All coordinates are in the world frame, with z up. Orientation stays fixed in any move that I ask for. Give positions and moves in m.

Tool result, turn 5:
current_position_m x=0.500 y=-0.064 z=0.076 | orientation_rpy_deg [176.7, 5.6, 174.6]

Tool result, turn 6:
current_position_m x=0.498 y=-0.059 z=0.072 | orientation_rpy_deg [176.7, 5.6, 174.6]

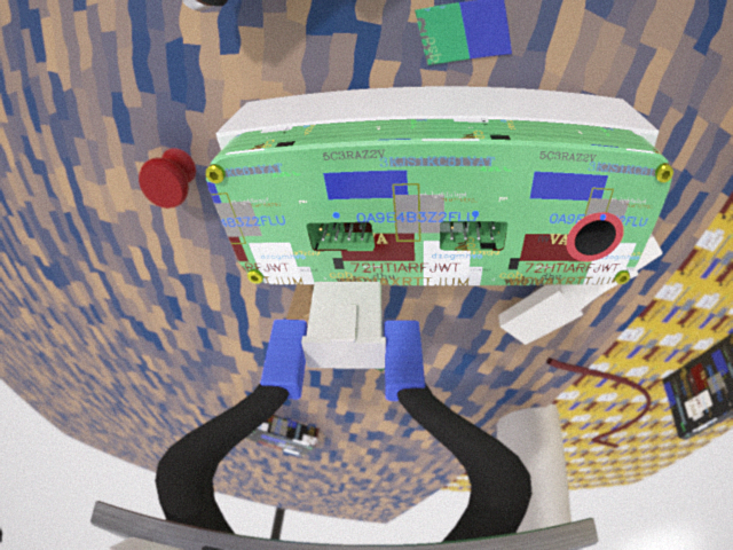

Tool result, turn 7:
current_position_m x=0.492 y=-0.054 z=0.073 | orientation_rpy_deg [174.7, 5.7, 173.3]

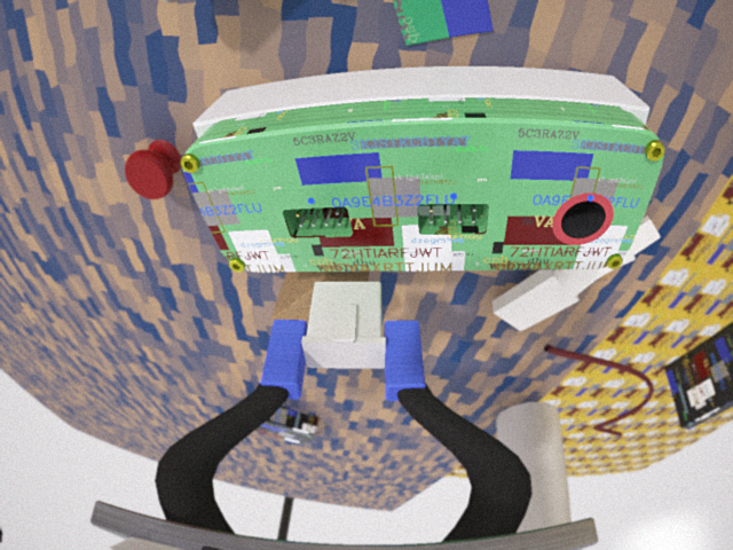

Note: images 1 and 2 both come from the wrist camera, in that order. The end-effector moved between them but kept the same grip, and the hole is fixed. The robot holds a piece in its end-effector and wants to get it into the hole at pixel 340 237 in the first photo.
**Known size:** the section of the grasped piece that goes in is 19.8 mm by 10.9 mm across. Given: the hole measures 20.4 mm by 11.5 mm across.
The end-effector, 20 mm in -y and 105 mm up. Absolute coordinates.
x=0.492 y=-0.074 z=0.178
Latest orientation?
[174.7, 5.7, 173.3]
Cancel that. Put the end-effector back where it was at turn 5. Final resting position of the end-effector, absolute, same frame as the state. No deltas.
x=0.500 y=-0.064 z=0.076
